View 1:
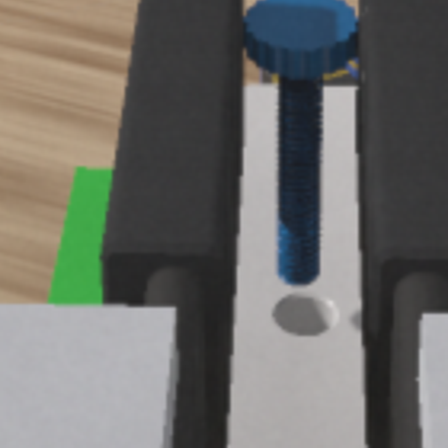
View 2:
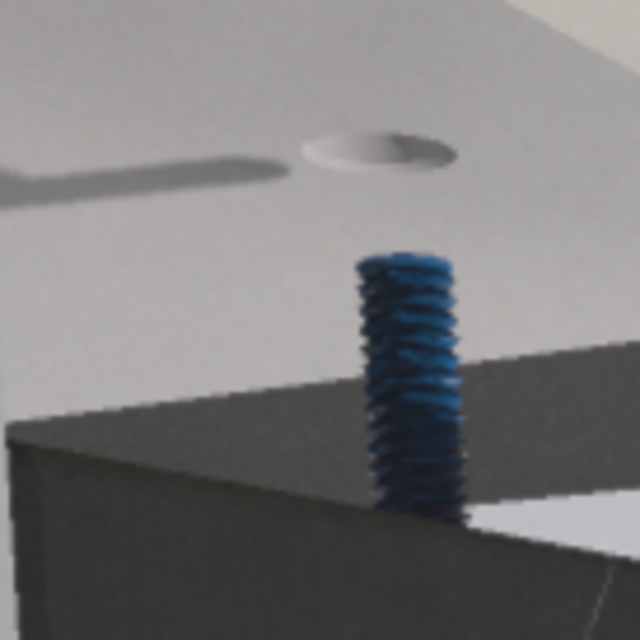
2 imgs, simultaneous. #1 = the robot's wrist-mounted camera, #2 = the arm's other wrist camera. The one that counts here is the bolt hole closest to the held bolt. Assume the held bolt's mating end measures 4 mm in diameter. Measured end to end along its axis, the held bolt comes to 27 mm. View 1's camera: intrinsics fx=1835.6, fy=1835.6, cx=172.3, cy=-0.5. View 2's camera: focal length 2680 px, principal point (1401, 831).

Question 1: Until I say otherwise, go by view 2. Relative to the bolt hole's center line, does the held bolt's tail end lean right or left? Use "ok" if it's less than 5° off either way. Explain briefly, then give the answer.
Leading end at (404, 263)
10 mm back along its center line: (421, 503)
If it were straight, that would be at (421, 503)
The difference has a component of 0.0 px left
At about 25.72 px/mm, that's 0.0 / 25.72 = 0.0 mm
Its tail end leans asin(0.0 / 10) = 0° that way
Answer: ok
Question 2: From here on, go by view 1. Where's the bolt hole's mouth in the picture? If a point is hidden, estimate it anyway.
(305, 314)
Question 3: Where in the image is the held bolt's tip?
(298, 273)
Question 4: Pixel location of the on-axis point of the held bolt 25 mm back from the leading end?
(300, 43)
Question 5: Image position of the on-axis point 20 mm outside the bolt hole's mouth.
(307, 137)
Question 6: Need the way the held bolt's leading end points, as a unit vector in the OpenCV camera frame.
[0.03, 0.85, 0.53]
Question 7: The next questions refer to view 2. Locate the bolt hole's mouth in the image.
(379, 153)
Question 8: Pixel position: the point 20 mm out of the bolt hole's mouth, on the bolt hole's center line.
(412, 634)
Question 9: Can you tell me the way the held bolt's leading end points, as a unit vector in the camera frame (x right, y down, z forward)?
[-0.07, -1.00, 0.02]
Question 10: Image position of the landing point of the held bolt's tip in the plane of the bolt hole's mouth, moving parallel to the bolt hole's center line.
(397, 152)
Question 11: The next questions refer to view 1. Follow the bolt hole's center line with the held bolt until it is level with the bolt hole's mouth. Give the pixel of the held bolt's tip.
(298, 312)
